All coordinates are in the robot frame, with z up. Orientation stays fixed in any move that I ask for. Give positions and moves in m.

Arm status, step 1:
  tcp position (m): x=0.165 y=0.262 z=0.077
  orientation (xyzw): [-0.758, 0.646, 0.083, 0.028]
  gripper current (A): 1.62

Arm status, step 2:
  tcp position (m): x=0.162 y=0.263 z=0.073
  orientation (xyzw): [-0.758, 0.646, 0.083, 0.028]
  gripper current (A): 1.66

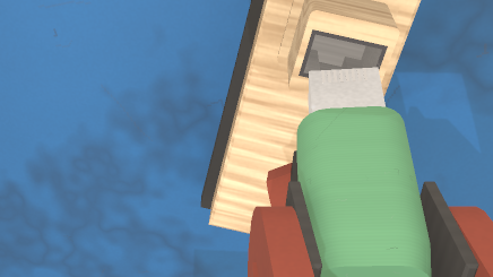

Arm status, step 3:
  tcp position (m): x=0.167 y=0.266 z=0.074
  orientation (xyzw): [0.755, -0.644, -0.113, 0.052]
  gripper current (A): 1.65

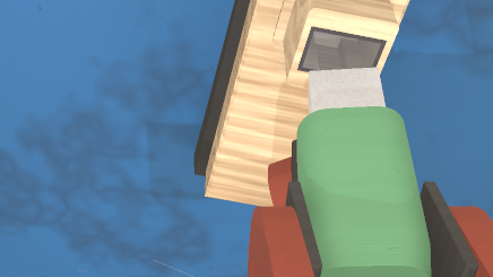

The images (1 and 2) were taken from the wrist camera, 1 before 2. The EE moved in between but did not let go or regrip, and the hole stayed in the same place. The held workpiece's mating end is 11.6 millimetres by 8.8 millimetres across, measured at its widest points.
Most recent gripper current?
1.65 A

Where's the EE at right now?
x=0.167 y=0.266 z=0.074

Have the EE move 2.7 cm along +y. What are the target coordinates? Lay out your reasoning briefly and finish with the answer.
Now at x=0.167 y=0.266 z=0.074
Move by x=0.000 y=0.027 z=0.000
x: 0.167 + 0.000 = 0.167
y: 0.266 + 0.027 = 0.293
z: 0.074 + 0.000 = 0.074
=> x=0.167 y=0.293 z=0.074
